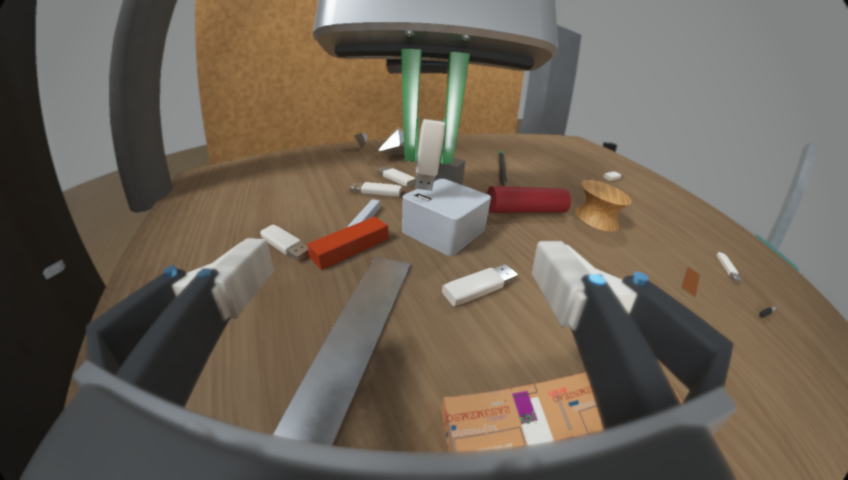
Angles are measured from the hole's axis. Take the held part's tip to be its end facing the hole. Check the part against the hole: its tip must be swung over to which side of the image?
Right

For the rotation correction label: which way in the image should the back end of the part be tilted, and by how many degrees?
Left, 4°

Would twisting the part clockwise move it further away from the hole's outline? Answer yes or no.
No

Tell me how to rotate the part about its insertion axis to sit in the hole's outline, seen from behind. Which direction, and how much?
Clockwise, 38 degrees
